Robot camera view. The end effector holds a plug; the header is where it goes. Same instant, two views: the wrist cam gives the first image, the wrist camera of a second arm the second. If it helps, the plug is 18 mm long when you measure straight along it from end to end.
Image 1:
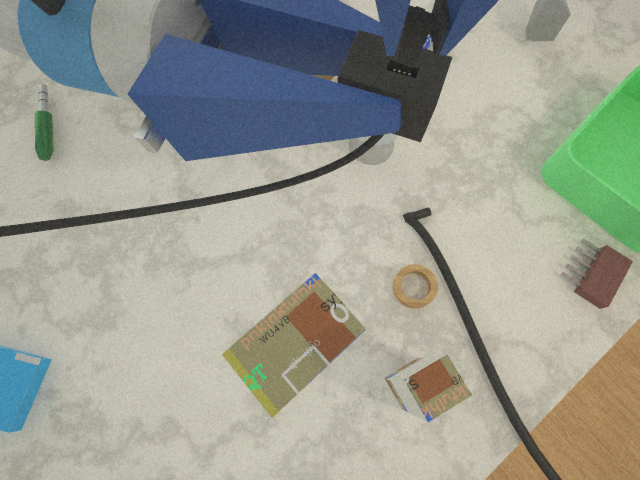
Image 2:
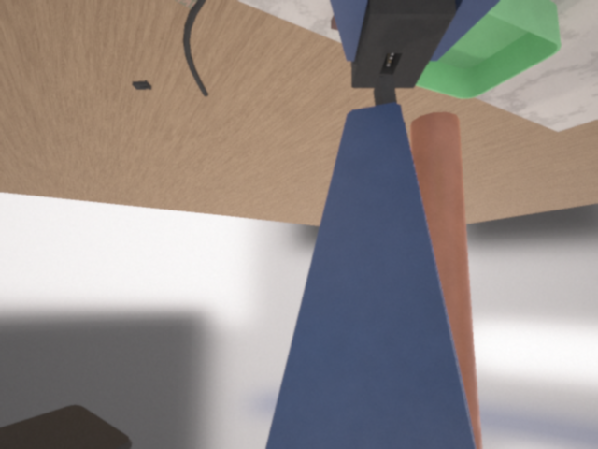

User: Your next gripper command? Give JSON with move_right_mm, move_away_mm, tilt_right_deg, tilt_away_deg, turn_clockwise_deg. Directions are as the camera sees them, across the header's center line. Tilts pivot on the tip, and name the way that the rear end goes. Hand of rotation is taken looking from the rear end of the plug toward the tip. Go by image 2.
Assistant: {"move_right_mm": 2.8, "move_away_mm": 2.1, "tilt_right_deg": -6, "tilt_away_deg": -7, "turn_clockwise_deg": 1}
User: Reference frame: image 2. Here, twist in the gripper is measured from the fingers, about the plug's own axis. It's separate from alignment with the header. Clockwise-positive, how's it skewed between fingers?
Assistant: +20°
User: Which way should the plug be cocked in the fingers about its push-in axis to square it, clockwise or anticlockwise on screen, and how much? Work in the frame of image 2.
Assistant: anticlockwise, 20°
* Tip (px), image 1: x=400, y=59
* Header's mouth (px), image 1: x=402, y=69
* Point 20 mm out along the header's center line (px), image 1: x=414, y=25
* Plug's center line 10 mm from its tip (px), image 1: x=409, y=35
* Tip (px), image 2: x=382, y=82
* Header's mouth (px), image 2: x=390, y=64
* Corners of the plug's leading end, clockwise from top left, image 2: x=379, y=75, x=393, y=73, x=385, y=88, x=372, y=90
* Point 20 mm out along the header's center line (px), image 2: x=392, y=119
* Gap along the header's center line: 7.6 mm
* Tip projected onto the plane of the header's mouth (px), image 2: x=381, y=61
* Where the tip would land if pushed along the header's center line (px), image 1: x=396, y=74
